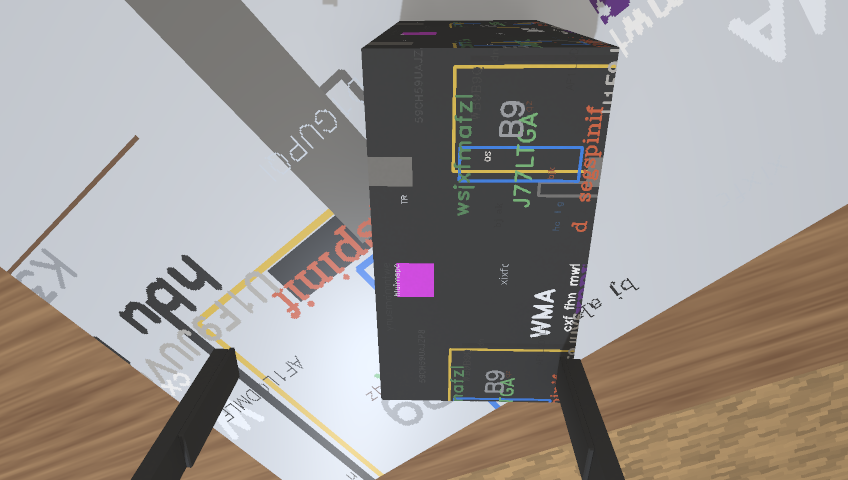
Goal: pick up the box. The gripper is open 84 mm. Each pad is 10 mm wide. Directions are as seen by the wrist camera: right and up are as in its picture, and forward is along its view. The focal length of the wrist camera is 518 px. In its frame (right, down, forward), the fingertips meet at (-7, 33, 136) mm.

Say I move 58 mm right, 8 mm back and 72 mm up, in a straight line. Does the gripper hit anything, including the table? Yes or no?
Yes
